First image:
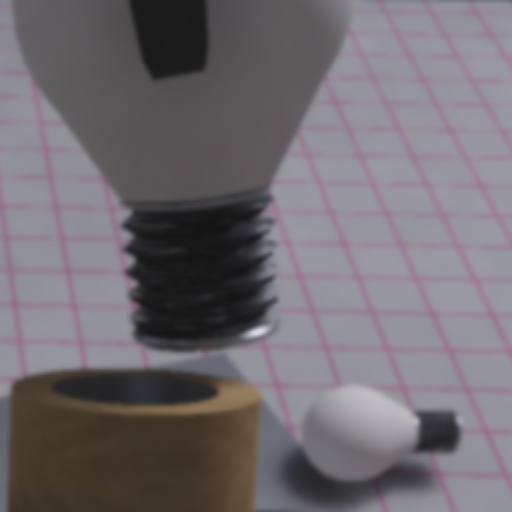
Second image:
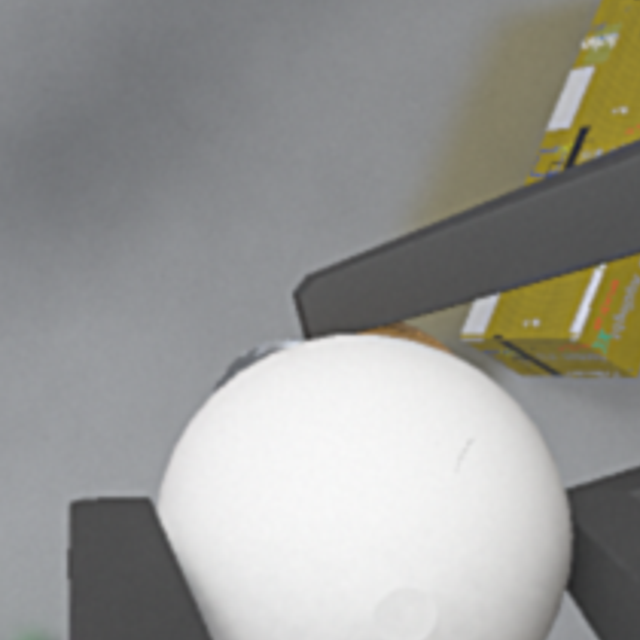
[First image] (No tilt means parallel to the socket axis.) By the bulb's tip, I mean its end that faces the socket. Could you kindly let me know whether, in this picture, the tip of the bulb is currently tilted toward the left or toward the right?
The tip is tilted toward the right.
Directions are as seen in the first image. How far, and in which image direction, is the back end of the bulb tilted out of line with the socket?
7° to the left
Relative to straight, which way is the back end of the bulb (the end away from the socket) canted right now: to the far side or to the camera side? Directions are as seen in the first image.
Camera side
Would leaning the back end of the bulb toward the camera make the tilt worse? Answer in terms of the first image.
Yes
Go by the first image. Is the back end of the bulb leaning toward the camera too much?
Yes
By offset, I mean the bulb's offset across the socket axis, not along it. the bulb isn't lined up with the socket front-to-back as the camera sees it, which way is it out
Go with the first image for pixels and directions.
back, away from the camera
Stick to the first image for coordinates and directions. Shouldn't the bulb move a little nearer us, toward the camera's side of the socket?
Yes
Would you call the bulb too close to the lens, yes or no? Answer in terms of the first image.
No
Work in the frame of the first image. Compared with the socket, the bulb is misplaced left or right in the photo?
Right
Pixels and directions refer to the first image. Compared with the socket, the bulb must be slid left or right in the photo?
Left
